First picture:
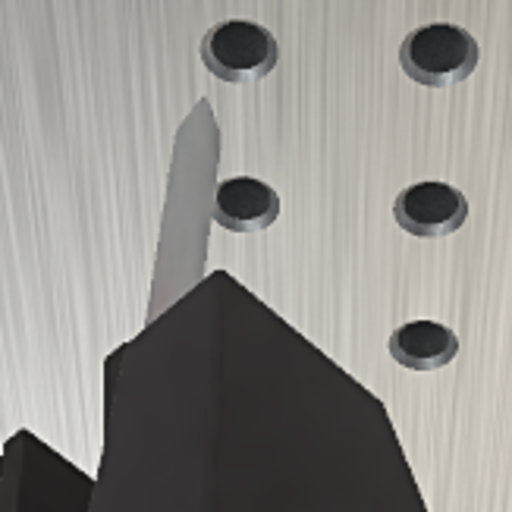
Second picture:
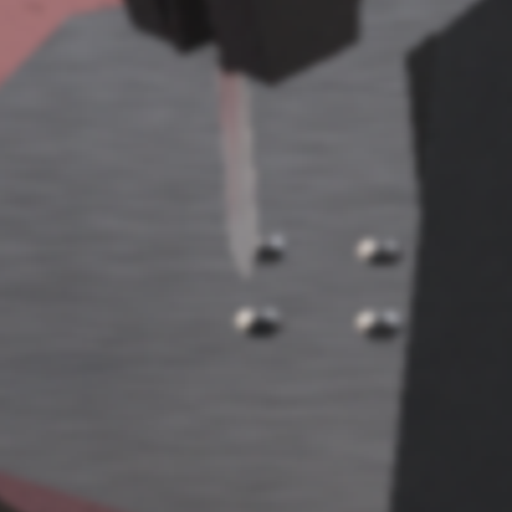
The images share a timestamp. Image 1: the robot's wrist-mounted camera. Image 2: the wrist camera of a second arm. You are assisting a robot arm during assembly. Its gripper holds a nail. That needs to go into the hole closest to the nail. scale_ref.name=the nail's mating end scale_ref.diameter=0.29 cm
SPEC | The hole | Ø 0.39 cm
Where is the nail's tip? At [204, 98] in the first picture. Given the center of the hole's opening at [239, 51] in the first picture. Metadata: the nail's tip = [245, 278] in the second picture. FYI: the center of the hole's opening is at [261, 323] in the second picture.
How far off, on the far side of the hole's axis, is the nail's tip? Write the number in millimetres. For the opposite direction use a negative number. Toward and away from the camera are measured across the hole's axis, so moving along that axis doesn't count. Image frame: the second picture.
-2

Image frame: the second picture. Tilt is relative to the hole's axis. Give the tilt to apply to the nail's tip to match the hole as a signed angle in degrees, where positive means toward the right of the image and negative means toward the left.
-3°

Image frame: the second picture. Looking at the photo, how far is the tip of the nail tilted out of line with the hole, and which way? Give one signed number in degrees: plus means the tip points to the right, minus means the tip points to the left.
3°

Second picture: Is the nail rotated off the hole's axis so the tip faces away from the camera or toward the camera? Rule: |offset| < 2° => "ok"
ok

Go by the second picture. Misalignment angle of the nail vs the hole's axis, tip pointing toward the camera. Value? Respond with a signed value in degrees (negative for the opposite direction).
0

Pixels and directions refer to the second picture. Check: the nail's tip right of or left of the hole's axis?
left

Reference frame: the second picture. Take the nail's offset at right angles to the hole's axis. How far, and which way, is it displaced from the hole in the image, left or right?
2 mm left
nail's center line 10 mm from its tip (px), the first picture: [190, 192]
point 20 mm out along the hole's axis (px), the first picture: [214, 248]
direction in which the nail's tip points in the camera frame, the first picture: [0.09, -0.62, 0.78]
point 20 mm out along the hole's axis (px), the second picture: [260, 174]
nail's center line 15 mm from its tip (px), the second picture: [238, 164]
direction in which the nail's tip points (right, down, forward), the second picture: [0.04, 0.83, 0.56]
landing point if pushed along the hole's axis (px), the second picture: [246, 332]
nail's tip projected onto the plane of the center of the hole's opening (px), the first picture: [213, 31]
